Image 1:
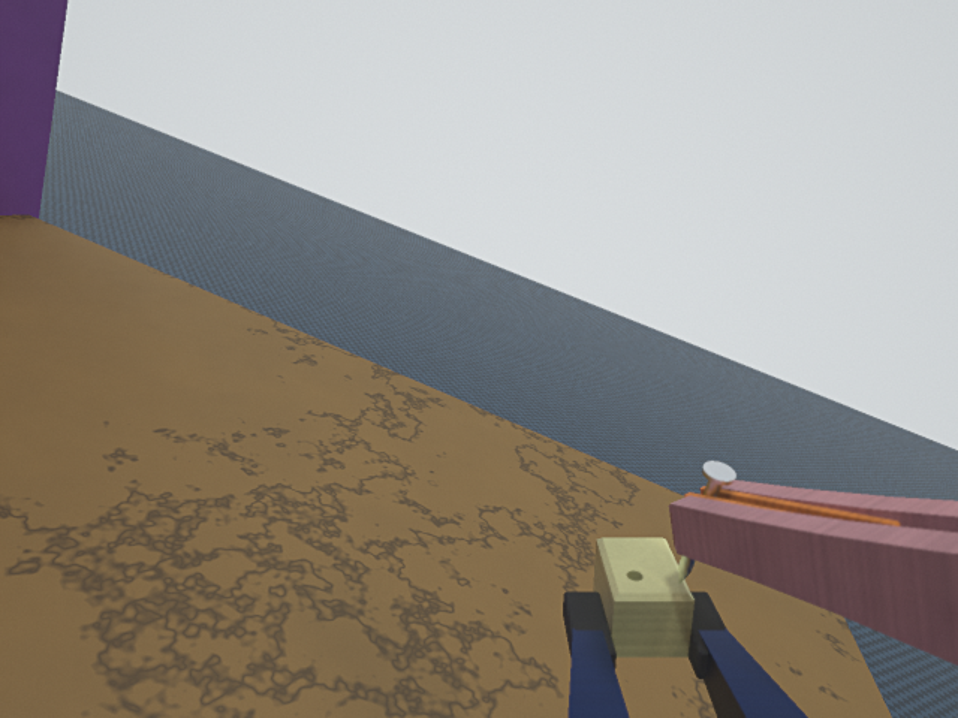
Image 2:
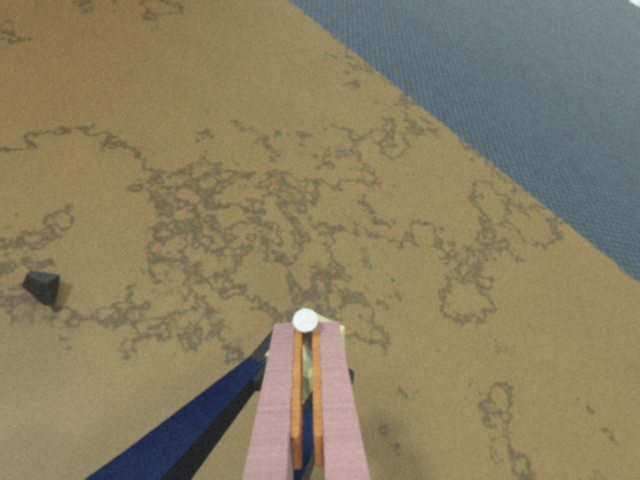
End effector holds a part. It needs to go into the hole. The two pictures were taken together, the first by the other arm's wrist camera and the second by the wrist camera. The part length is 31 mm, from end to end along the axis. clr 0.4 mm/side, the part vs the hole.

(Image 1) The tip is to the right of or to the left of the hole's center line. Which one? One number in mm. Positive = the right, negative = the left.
9.6
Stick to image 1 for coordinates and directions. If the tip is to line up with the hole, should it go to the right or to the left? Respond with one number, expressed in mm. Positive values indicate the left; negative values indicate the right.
9.6
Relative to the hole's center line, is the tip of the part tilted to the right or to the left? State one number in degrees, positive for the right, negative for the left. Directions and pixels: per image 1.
-9.0
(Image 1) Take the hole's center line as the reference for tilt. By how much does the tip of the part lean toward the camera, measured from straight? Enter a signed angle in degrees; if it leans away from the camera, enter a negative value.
-7.9°
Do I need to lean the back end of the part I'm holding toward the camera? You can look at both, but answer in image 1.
No.
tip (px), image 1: (680, 582)
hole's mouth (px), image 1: (634, 575)
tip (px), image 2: (310, 363)
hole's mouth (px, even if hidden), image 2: (291, 344)
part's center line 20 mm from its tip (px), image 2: (307, 337)
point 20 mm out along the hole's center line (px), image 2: (287, 305)
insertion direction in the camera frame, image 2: [0.02, 0.75, 0.66]
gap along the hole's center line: 0.3 mm
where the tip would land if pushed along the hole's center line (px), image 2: (310, 363)
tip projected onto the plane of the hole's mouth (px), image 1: (679, 584)
